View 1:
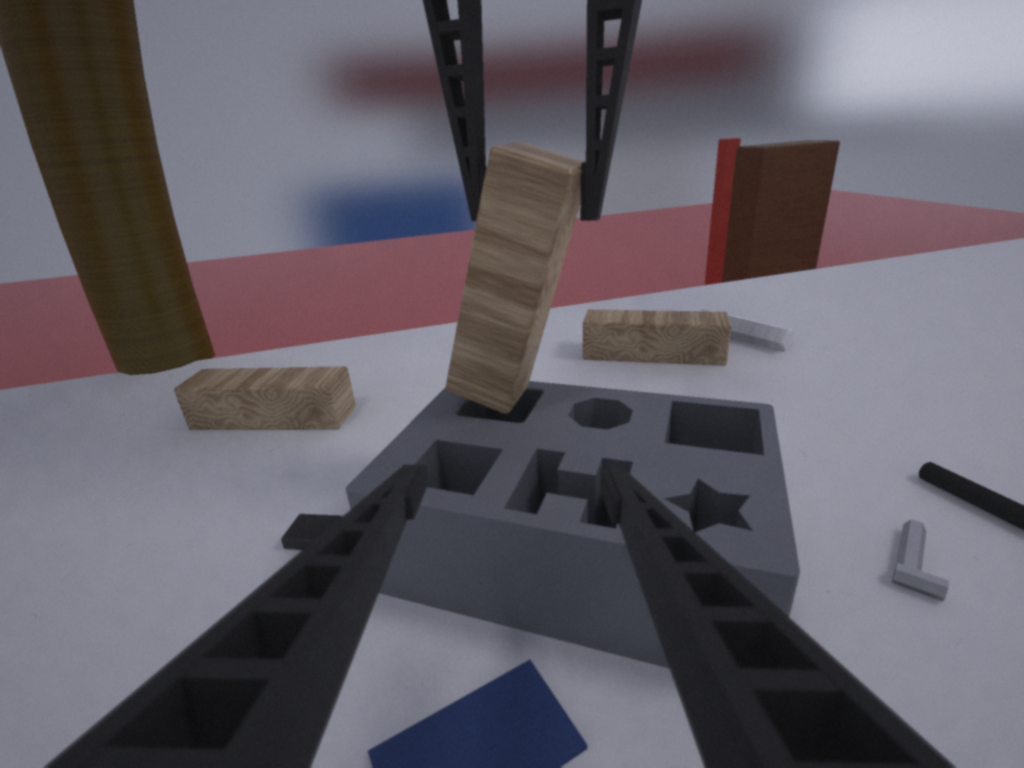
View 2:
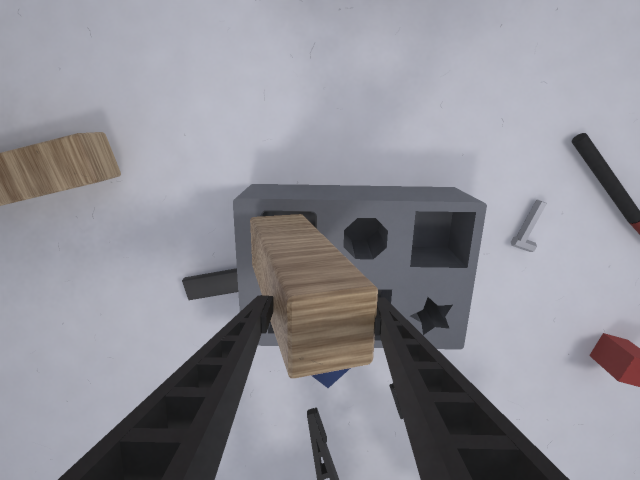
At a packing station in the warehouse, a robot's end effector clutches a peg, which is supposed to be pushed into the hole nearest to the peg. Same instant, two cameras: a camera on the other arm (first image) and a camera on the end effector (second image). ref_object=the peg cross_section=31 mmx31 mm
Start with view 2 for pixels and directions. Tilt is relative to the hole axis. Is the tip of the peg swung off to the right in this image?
No.

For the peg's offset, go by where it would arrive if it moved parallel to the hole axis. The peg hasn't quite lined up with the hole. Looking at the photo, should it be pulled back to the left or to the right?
It should be pulled back to the right.

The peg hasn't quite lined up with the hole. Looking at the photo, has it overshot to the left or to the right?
It has overshot to the left.
